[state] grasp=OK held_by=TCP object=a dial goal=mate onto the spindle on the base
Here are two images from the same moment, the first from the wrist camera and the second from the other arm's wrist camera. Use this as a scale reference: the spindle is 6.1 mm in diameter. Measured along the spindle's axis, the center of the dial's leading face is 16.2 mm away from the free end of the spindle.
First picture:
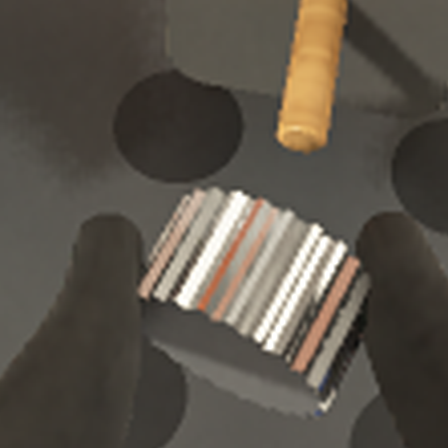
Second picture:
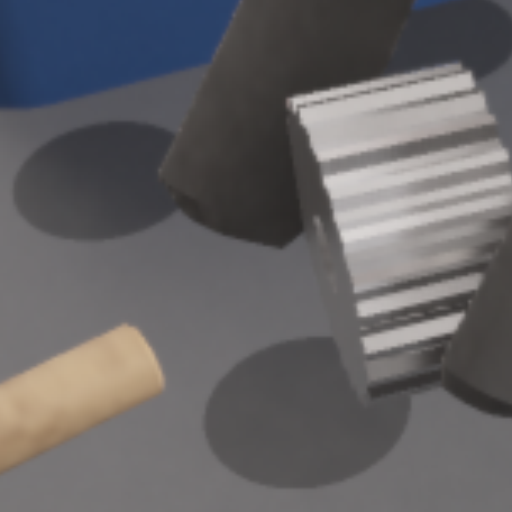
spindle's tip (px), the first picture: (301, 141)
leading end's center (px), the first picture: (279, 255)
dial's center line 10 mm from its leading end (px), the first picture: (239, 329)
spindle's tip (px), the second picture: (146, 357)
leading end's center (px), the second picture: (325, 253)
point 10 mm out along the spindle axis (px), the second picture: (260, 301)
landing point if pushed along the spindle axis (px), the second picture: (143, 342)
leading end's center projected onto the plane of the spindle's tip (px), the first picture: (300, 133)

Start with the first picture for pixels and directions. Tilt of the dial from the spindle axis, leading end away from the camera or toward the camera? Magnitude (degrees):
toward, 0.7°

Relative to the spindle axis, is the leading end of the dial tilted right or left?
right

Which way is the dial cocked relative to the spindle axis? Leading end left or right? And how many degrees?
right, 17.2°

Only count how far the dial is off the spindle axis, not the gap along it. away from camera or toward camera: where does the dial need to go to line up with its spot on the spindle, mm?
away from camera, 2 mm

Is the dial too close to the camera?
Yes.

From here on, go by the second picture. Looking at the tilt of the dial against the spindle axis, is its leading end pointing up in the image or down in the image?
up
